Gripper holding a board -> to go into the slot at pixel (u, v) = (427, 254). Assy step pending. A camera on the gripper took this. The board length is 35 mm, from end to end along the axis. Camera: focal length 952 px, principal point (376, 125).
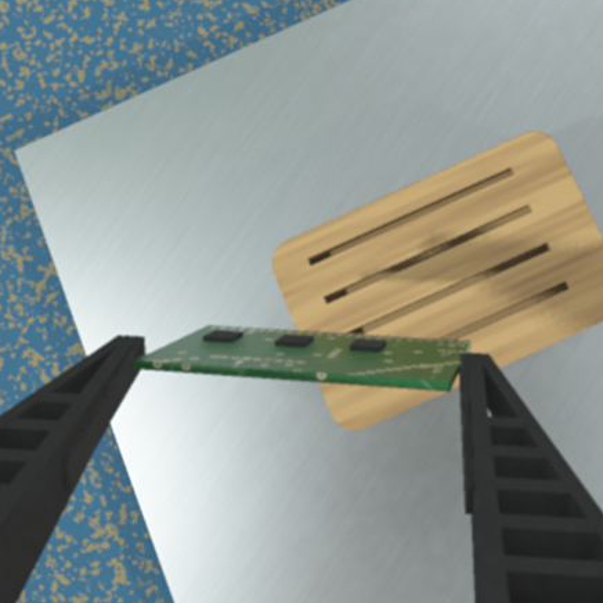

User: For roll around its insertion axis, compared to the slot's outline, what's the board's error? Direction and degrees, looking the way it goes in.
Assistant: Clockwise 26°
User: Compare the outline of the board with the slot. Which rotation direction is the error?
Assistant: Clockwise
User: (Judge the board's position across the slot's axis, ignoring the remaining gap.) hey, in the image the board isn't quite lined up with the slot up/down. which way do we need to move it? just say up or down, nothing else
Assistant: up
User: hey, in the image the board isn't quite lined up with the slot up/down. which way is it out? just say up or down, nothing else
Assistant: down
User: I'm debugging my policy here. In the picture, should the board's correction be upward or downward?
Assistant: Upward
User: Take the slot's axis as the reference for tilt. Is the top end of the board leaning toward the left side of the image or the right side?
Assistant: Left side
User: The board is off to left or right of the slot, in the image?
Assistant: Left
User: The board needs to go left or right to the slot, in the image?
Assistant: Right
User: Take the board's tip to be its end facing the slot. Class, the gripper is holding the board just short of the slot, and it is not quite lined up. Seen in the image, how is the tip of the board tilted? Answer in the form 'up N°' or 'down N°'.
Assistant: up 9°
